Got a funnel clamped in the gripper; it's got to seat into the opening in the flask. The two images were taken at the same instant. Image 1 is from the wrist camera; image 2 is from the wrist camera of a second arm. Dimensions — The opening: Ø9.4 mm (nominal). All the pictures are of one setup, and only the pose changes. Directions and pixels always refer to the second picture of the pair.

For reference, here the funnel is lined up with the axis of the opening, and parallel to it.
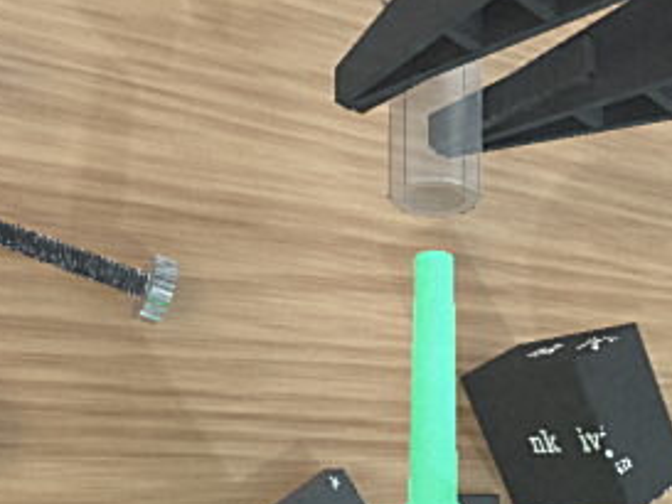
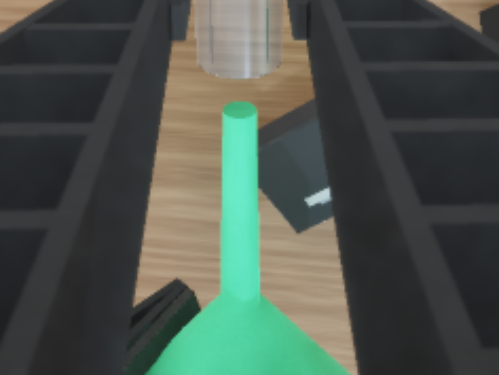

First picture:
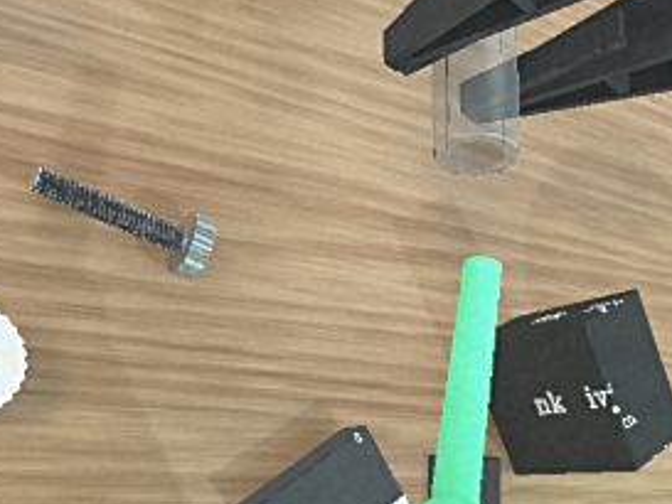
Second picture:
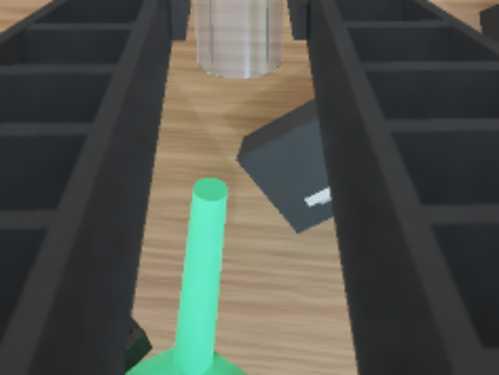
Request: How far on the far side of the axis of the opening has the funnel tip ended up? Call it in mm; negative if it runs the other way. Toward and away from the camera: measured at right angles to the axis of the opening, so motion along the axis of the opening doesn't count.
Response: -4.3

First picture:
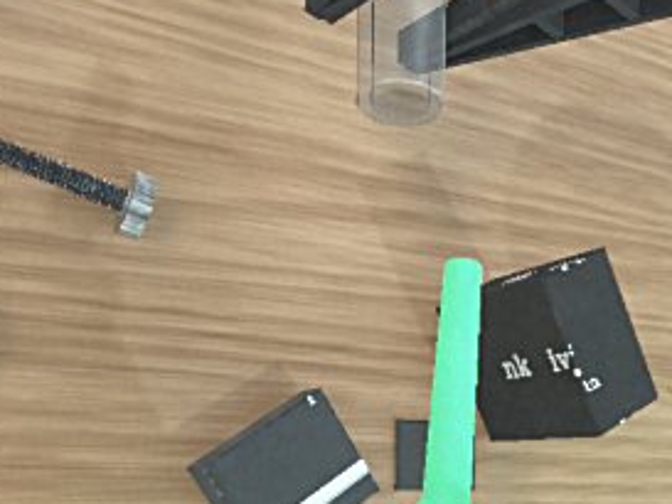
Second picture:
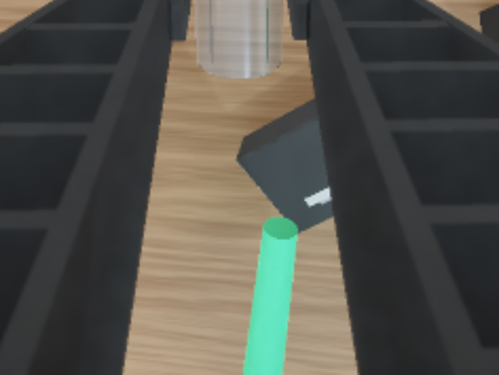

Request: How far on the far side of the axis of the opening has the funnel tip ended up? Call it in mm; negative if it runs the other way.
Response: -7.1

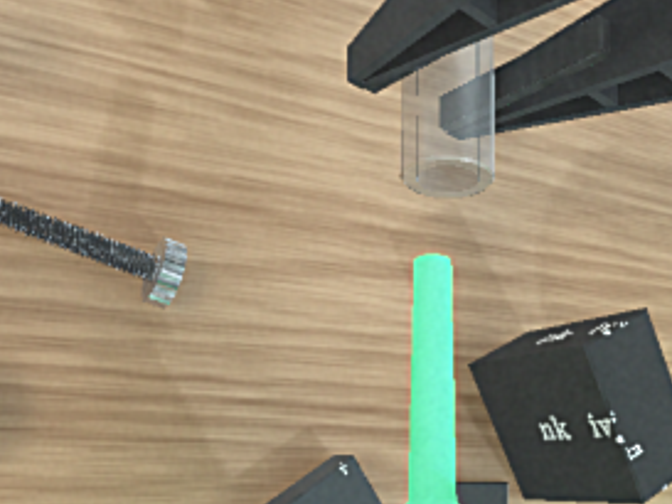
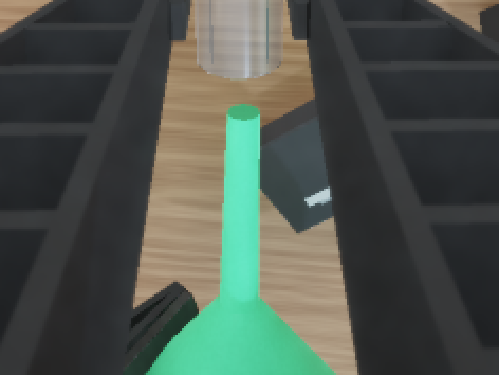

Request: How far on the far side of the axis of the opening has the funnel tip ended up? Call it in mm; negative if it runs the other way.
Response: 3.7
